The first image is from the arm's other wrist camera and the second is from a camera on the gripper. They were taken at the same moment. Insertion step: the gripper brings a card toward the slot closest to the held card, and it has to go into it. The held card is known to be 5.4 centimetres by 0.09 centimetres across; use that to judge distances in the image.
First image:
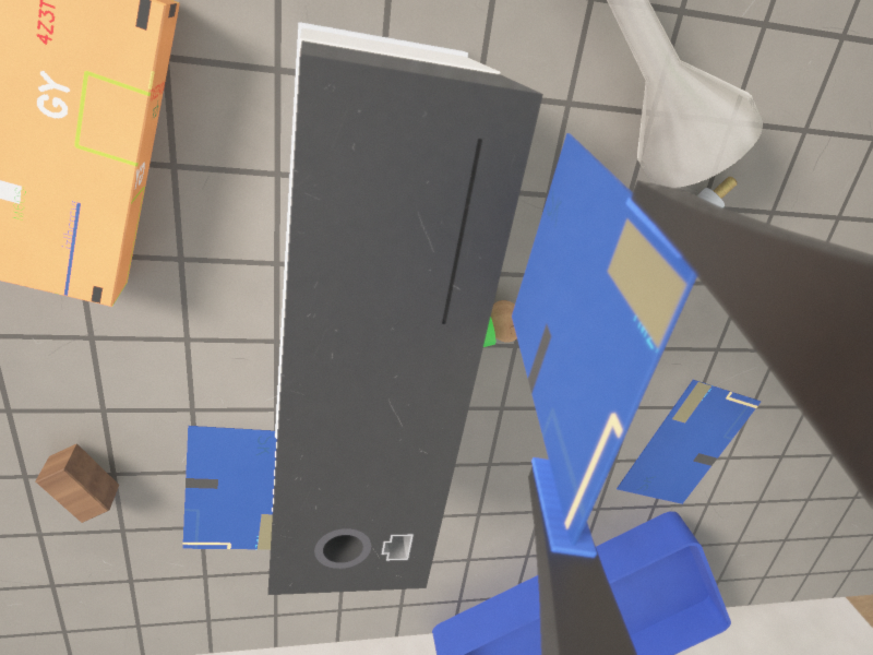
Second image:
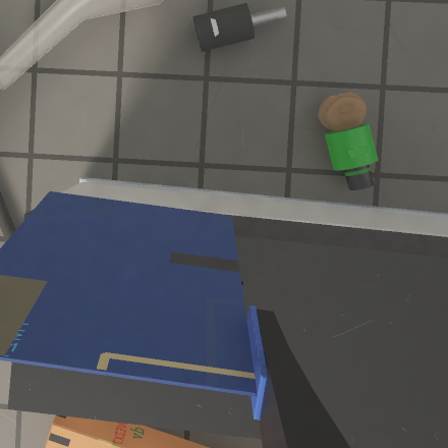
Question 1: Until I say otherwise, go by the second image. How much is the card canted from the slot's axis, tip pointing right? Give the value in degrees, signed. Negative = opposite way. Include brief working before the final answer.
Tip at (140, 204)
50 mm back along its center line: (117, 275)
If it were straight, that would be at (117, 236)
The difference has a component of 0.8 px left
At about 4.66 px/mm, that's 0.8 / 4.66 = 0.2 mm
Its tail end leans asin(0.2 / 50) = 0° that way
=> 0
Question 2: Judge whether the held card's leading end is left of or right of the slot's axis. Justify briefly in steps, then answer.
Tip at (140, 204), slot at (152, 273)
Gap along the axis ≈ 3.0 mm
Pushed straight in, it lands at (141, 203)
Its miss has a component of 10.9 px left
Scale that way ≈ 3.34 px/mm
Offset = 10.9 / 3.34 = 3.3 mm
=> Left
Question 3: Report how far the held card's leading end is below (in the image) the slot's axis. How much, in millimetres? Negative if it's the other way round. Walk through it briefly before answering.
Tip at (140, 204), slot at (152, 273)
Gap along the axis ≈ 3.0 mm
Pushed straight in, it lands at (141, 203)
Its miss has a component of 70.6 px up in the image
Scale that way ≈ 3.33 px/mm
Offset = 70.6 / 3.33 = 21.2 mm
=> -21.2
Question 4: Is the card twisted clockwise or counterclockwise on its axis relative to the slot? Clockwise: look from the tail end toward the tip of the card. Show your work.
Across its tip, its midline runs from (54, 193) to (227, 216)
Matched to the slot, that would run from (54, 196) to (227, 213)
So it's rolled about 2° clockwise
=> Clockwise
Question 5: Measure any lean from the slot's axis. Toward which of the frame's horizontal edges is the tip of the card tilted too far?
Toward the top edge
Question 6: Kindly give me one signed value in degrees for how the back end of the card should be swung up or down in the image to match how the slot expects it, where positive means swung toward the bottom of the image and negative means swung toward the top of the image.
-10°
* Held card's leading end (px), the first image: (538, 231)
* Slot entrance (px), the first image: (460, 238)
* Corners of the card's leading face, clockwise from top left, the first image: (565, 138), (568, 138), (515, 312), (512, 312)
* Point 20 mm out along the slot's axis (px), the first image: (477, 267)
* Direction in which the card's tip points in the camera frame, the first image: [-0.01, -0.48, 0.88]
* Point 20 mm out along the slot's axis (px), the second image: (146, 292)
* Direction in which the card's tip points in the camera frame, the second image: [0.05, -0.20, 0.98]
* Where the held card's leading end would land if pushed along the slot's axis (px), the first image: (535, 227)
